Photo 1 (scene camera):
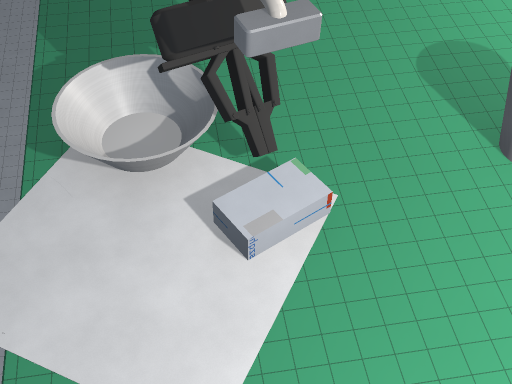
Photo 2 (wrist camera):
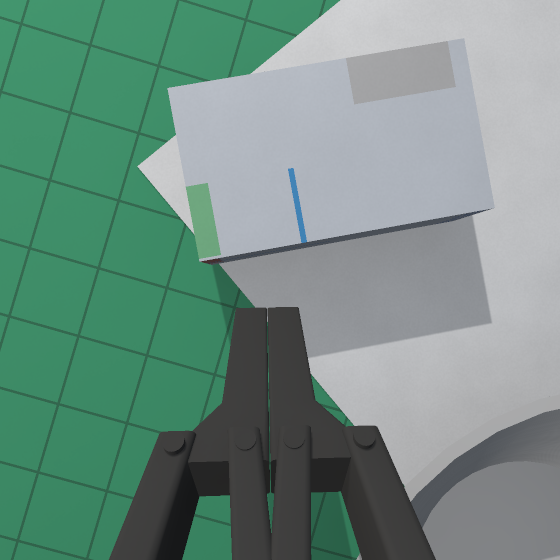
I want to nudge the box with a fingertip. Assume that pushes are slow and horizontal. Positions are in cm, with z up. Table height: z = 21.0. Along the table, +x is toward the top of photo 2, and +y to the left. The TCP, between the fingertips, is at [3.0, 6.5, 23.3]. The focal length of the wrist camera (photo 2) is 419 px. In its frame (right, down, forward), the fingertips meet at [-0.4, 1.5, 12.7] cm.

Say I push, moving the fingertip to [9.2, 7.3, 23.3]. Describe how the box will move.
It slides, and turns clockwise by about 40° (seen from above).

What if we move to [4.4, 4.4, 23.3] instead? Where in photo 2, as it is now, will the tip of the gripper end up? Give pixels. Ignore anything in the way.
[339, 282]

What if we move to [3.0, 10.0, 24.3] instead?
[143, 333]
